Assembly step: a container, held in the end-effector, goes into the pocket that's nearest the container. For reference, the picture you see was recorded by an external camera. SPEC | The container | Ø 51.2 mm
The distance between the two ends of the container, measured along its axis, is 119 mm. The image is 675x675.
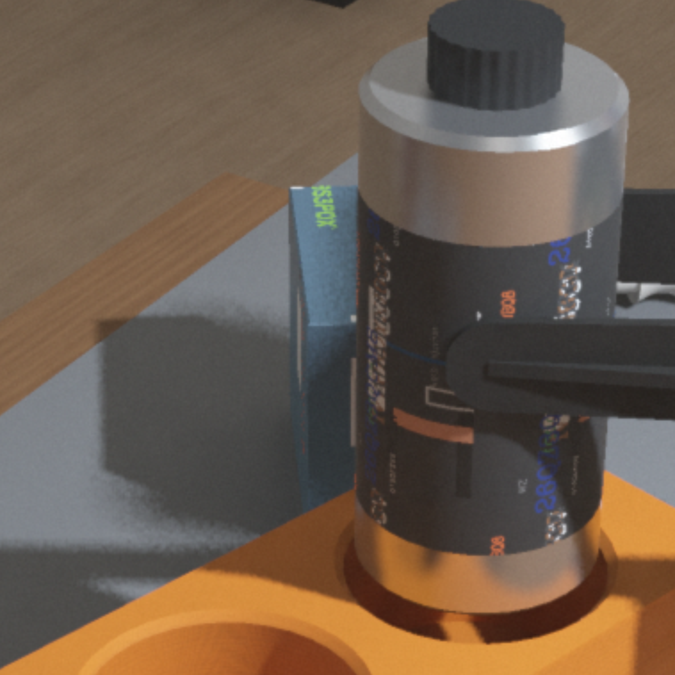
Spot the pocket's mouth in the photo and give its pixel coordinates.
[475, 559]
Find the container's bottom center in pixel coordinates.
[476, 549]
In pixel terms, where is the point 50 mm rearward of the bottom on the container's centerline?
[484, 343]
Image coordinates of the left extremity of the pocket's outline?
[343, 554]
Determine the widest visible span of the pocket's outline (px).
264 px
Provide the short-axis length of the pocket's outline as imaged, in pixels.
150 px
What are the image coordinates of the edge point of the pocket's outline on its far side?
[478, 486]
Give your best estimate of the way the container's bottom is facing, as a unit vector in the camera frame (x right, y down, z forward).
[-0.02, 0.84, 0.54]
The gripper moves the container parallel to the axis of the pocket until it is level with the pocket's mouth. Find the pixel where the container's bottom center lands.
[475, 559]
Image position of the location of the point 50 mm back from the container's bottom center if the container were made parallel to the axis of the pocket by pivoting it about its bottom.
[484, 343]
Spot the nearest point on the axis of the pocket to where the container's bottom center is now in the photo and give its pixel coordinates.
[476, 549]
